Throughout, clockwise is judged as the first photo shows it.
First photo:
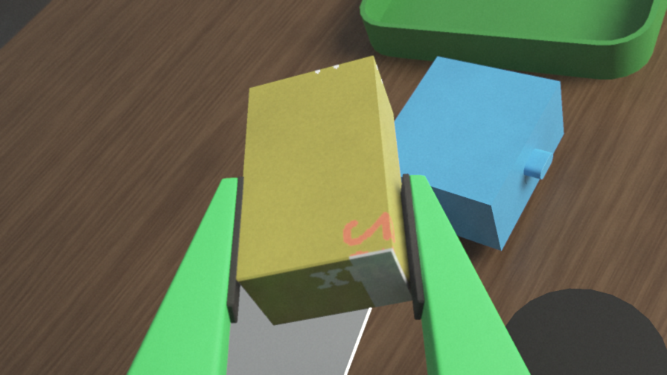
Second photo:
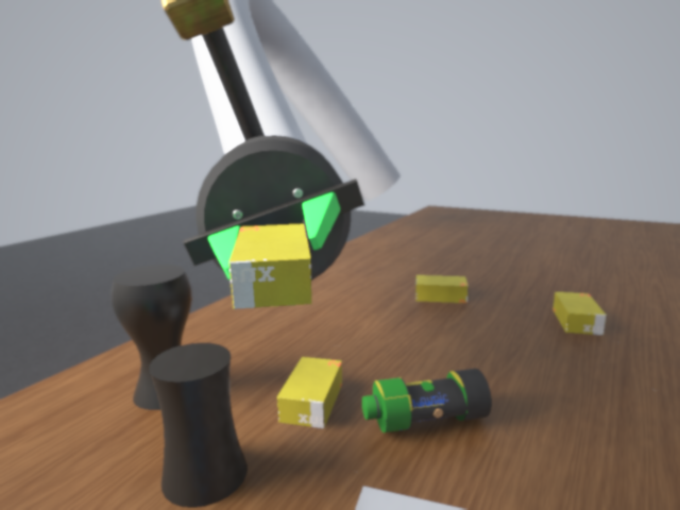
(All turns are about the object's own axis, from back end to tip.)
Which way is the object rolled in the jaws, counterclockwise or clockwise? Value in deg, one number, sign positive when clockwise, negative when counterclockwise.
-18
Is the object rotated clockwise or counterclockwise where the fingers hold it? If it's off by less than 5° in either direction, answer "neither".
counterclockwise
